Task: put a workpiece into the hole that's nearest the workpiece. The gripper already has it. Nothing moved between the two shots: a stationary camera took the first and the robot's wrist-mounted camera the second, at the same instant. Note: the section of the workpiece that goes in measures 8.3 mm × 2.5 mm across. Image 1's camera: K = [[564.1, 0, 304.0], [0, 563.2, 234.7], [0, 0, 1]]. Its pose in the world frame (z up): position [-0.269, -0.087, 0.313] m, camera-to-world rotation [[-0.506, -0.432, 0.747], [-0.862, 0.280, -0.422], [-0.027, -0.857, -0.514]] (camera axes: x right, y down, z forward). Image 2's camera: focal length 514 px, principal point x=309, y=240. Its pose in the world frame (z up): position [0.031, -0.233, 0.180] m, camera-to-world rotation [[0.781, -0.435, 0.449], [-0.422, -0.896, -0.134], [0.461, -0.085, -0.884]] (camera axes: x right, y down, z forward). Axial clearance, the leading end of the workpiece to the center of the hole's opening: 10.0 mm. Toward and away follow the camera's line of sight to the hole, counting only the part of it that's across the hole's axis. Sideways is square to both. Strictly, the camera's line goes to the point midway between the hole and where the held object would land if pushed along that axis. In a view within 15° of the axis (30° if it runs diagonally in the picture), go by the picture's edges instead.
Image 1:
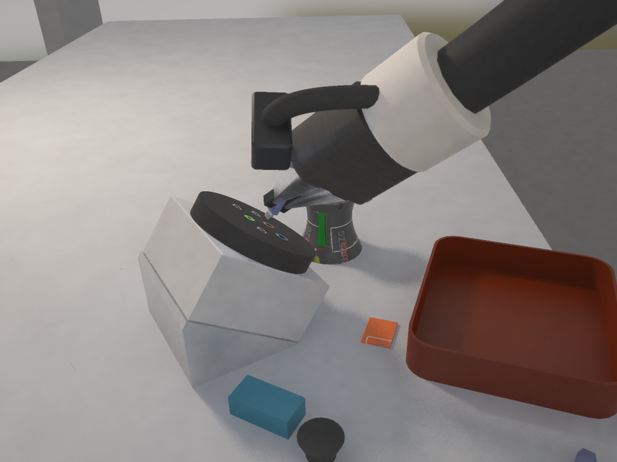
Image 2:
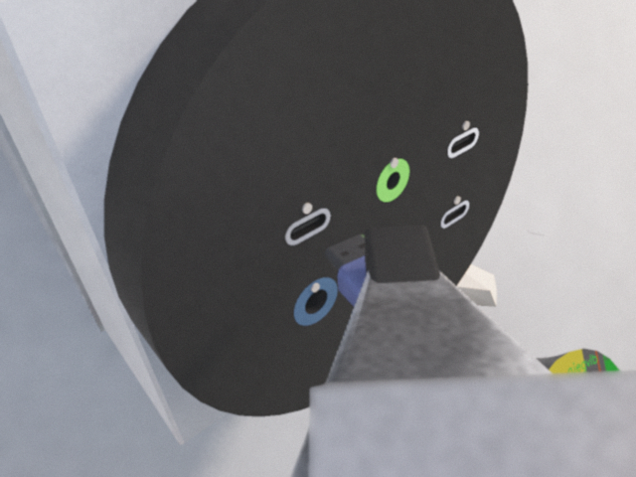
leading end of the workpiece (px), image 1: x=267, y=218
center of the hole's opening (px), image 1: x=262, y=230
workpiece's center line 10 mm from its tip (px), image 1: x=273, y=207
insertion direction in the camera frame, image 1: [-0.47, 0.86, 0.18]
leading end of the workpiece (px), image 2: x=343, y=245
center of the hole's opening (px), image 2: x=308, y=226
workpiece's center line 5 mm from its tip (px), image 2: x=359, y=260
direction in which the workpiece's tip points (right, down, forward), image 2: [-0.49, -0.50, 0.71]
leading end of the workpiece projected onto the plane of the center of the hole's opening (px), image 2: x=308, y=221
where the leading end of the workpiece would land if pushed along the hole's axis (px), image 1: x=261, y=229
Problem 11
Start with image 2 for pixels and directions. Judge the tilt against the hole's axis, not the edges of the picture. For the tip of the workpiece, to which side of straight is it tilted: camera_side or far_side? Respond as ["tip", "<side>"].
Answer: ["tip", "far_side"]
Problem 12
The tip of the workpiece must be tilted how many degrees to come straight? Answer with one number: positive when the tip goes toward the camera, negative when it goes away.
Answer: +6°
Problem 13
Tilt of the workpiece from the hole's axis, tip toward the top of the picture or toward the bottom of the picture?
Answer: up
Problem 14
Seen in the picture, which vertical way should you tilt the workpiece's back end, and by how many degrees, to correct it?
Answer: Up, 7°
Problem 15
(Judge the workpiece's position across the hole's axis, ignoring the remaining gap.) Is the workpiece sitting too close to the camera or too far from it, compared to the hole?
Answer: Too close
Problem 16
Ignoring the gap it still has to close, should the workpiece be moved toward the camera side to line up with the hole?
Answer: No
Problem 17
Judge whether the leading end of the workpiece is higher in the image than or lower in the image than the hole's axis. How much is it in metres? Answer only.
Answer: 0.001 m higher
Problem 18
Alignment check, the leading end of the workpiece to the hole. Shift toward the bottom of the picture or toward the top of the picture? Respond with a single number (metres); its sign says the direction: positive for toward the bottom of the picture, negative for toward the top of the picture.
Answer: 0.001
